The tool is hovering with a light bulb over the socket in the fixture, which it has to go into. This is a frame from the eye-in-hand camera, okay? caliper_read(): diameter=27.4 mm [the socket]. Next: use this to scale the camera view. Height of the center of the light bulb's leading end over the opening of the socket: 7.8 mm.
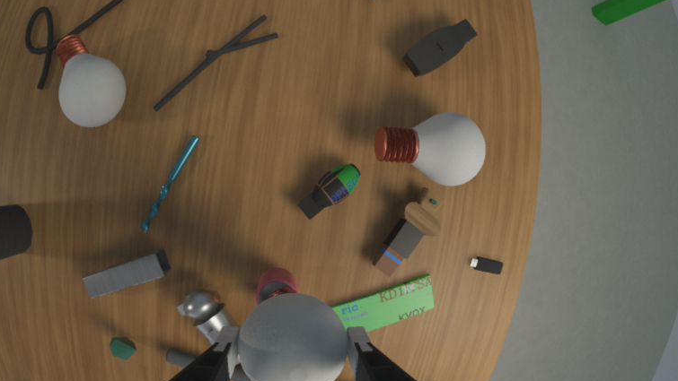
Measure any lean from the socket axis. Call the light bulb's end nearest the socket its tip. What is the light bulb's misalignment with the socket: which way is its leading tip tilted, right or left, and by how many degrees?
Left, 3 degrees

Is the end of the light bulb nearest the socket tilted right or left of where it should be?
left

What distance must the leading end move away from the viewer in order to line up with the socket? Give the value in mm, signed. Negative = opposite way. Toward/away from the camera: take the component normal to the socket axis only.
-0.1

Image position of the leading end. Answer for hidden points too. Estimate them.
(284, 303)

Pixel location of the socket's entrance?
(277, 299)

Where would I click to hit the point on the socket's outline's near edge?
(276, 282)

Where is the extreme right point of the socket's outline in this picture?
(296, 299)

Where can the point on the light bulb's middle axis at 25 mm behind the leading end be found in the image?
(287, 318)

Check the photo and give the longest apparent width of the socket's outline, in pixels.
38

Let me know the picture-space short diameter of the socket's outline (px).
35

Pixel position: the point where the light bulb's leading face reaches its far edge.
(285, 319)

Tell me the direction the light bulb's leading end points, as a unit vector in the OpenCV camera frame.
[-0.07, -0.06, 1.00]

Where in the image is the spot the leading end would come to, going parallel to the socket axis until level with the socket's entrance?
(284, 299)

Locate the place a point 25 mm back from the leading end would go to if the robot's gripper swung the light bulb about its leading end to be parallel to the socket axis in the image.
(285, 318)

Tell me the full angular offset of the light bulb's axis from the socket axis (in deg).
3
